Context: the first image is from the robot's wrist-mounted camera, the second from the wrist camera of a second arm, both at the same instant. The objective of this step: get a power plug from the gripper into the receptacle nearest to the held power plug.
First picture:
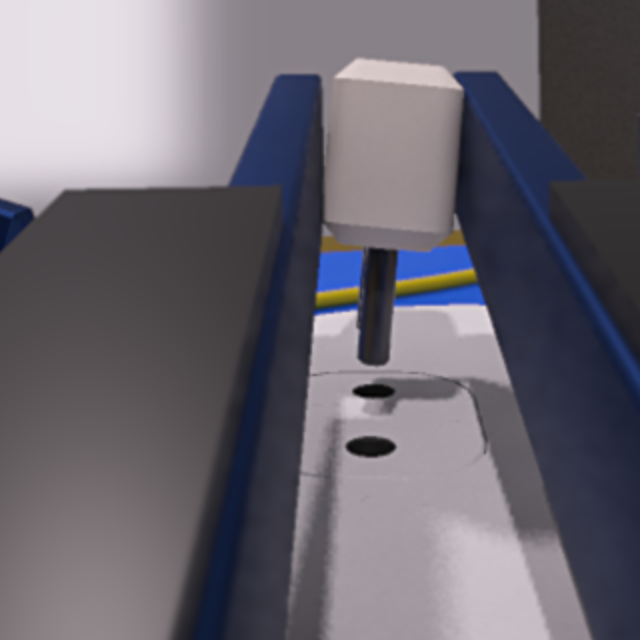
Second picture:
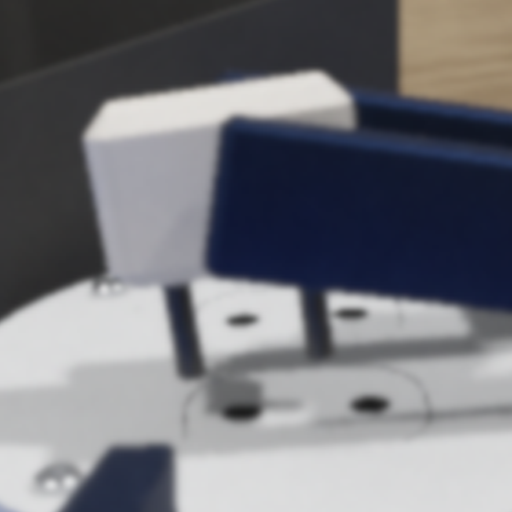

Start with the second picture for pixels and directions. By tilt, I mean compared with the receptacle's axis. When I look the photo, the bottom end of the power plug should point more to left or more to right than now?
left

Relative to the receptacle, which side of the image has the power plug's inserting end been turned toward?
Right

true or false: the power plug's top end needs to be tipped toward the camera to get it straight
true

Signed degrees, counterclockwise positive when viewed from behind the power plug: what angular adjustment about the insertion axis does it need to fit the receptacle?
-2

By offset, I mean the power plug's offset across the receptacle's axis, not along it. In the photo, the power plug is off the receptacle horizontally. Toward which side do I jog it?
The right side

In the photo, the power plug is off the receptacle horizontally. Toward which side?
The left side
